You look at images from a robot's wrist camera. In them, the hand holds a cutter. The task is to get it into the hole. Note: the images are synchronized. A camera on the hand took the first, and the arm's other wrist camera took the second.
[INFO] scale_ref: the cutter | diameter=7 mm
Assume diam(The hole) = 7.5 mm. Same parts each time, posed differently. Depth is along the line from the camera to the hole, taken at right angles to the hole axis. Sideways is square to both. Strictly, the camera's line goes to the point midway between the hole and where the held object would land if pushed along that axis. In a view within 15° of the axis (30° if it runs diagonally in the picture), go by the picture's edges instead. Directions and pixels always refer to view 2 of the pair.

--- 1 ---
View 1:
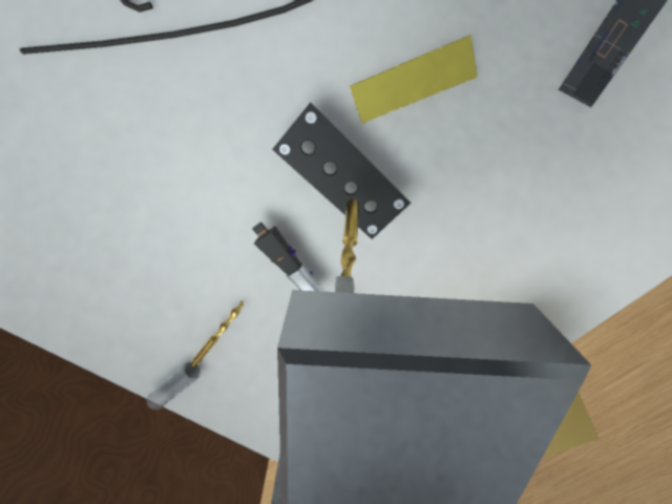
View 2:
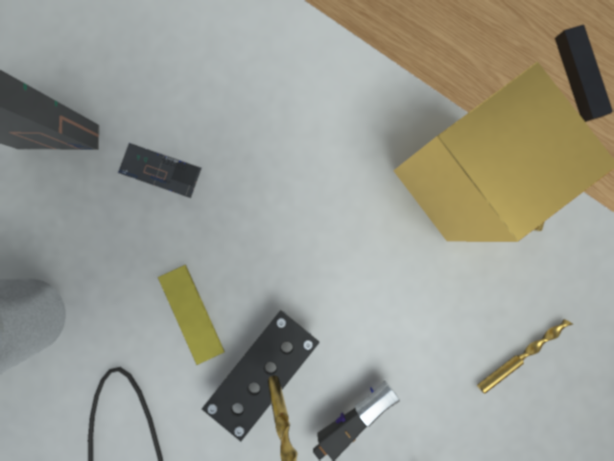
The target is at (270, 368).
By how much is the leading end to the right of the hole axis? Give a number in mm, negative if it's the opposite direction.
+3.8

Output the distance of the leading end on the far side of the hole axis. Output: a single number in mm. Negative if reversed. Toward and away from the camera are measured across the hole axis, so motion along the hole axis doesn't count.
-1.8

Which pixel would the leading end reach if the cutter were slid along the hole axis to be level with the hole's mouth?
(276, 367)

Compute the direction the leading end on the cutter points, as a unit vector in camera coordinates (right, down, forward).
[-0.22, -0.02, 0.97]

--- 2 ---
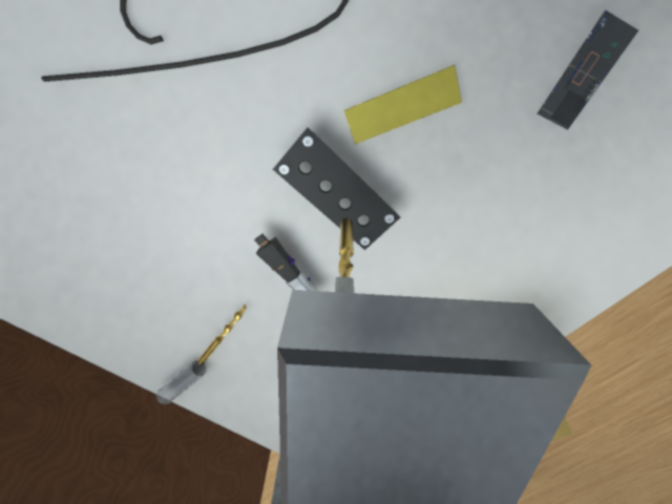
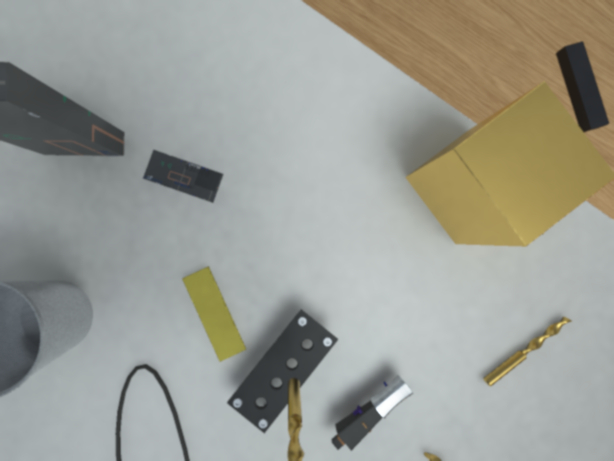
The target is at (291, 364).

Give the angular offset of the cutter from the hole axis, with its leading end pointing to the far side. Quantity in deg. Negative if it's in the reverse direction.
0

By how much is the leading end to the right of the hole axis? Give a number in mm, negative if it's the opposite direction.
+1.9

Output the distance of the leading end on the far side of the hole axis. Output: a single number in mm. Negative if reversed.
-1.0

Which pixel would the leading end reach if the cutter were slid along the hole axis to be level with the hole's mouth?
(294, 362)

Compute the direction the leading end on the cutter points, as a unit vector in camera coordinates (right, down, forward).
[-0.06, 0.02, 1.00]

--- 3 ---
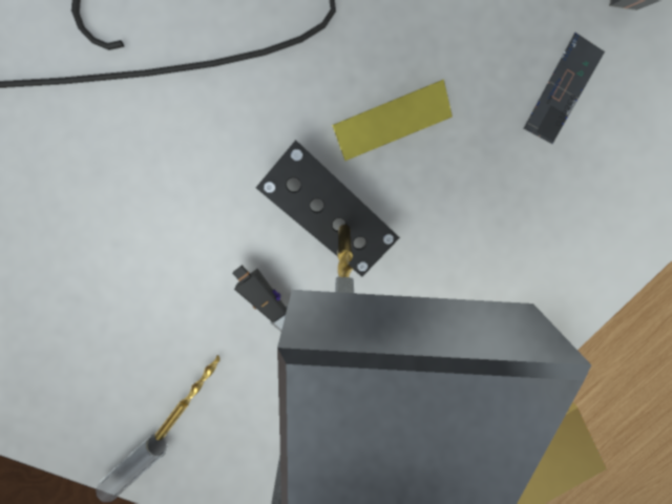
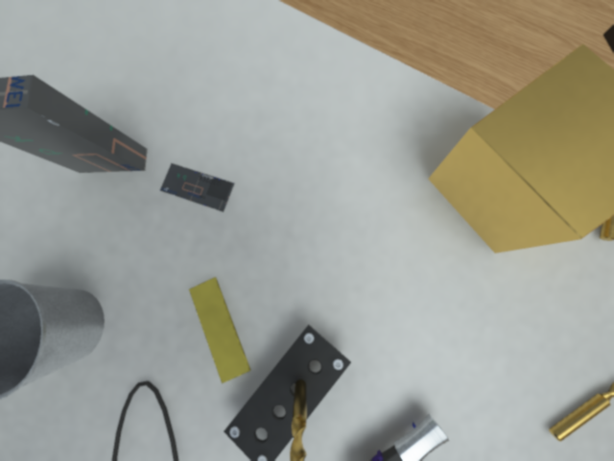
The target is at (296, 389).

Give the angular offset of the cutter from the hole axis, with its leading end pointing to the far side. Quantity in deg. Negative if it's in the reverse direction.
-4

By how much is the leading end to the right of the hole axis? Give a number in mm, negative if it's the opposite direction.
+0.8

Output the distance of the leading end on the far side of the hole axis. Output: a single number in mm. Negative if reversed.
-3.7

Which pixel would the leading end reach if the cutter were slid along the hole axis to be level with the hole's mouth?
(300, 384)

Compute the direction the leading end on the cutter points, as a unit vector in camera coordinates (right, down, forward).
[-0.01, 0.03, 1.00]

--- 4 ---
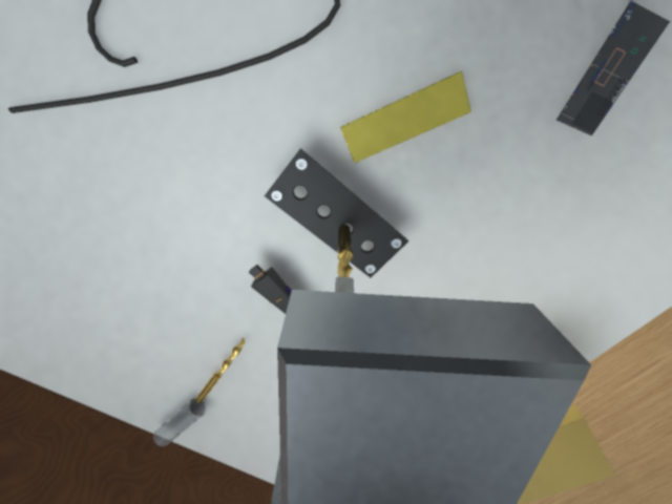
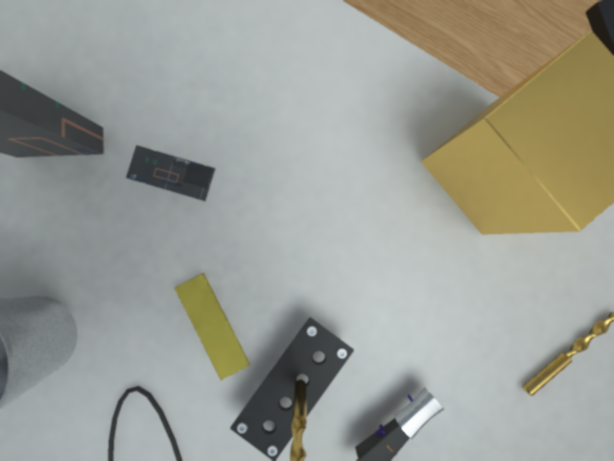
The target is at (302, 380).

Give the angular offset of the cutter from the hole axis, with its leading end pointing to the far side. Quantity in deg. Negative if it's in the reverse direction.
0

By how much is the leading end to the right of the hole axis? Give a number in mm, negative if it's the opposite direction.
-1.0

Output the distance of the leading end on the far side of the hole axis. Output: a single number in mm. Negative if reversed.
+1.3

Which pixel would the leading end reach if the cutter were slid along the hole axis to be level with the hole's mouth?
(300, 383)

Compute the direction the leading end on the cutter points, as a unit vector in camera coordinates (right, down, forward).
[-0.01, 0.03, 1.00]

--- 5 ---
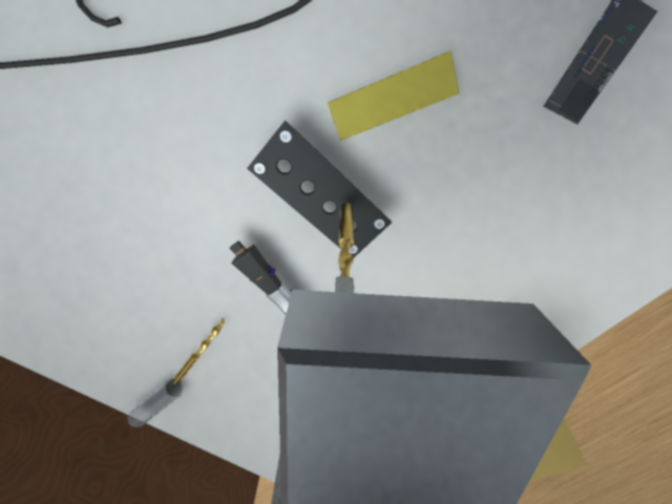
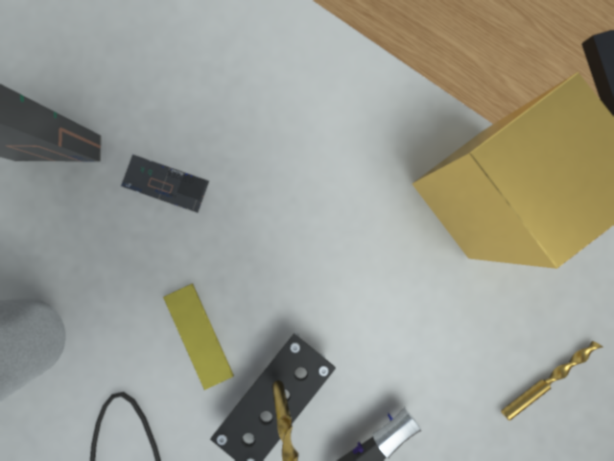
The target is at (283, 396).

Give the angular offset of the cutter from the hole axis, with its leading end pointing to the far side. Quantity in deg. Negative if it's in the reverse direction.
+2

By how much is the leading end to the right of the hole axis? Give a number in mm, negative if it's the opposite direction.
-4.3

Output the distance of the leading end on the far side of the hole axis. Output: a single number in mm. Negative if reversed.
-8.8

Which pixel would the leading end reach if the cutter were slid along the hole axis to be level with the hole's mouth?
(278, 380)

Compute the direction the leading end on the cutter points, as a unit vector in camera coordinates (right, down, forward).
[-0.19, 0.03, 0.98]
